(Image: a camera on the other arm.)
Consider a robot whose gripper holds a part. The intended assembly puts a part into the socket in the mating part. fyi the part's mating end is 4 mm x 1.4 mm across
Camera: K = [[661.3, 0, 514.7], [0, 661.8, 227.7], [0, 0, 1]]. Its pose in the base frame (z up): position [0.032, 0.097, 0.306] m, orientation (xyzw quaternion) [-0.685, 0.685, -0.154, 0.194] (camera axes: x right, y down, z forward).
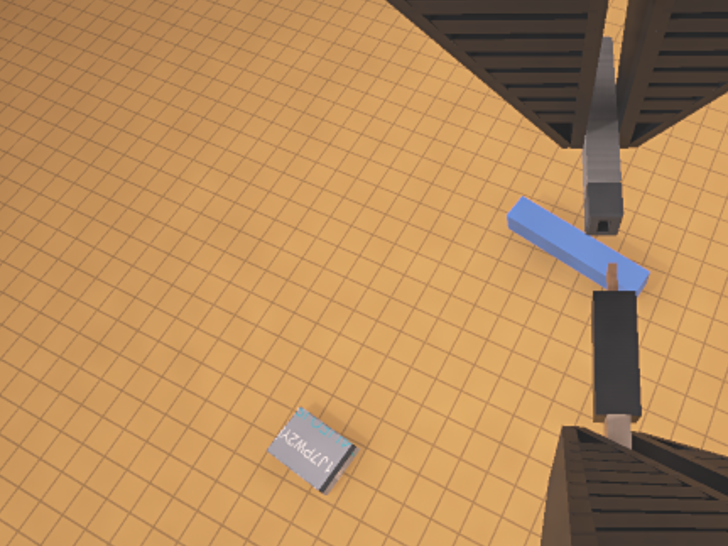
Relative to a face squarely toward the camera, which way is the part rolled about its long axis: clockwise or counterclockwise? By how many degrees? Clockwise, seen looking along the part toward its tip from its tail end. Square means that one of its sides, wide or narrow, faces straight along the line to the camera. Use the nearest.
Can't tell exactly from this view: probably between 12° clockwise and 19° counterclockwise. A closer look or another angle would help.
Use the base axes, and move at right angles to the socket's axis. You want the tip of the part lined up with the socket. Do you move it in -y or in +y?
+y
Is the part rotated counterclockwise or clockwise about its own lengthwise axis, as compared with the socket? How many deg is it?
Hard to tell from this view: somewhere between 21° clockwise and 10° counterclockwise. A closer look or another angle would help.
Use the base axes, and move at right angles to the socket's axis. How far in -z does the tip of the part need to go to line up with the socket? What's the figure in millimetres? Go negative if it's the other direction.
+2.9
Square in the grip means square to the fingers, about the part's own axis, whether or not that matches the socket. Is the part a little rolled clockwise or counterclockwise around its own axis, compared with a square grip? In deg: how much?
Hard to tell from this view: somewhere between 11° counterclockwise and 42° counterclockwise. I'd look again from closer, or from another side.
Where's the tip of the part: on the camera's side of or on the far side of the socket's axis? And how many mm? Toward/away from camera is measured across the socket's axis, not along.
Camera's side, 2.8 mm
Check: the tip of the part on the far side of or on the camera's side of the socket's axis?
Camera's side
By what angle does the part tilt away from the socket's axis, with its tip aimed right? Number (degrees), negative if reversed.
+1
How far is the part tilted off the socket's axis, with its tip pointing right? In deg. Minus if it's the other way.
+1
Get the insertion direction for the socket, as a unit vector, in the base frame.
[1.00, 0.00, 0.08]
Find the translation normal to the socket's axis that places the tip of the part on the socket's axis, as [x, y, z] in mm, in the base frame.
[0.2, 0.6, -2.9]
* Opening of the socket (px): (603, 226)
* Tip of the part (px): (611, 267)
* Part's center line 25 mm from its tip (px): (616, 435)
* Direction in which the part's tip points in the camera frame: [0.03, -0.91, 0.41]
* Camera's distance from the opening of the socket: 10.9 cm
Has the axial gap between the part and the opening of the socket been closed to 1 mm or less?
No
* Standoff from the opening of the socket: 8.2 mm
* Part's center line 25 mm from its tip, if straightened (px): (620, 435)
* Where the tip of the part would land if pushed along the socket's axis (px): (609, 219)
